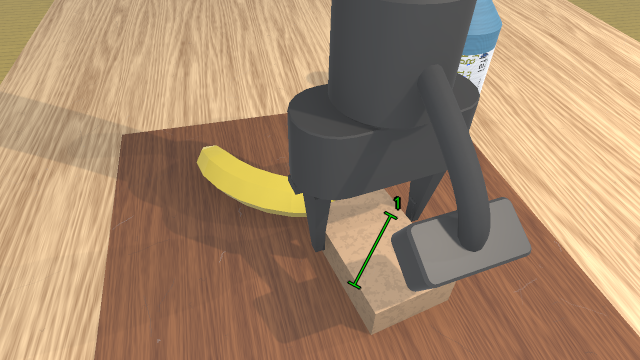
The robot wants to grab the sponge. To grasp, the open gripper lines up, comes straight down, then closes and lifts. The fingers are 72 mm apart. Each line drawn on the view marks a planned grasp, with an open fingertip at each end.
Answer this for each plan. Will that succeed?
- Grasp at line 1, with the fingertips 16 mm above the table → No
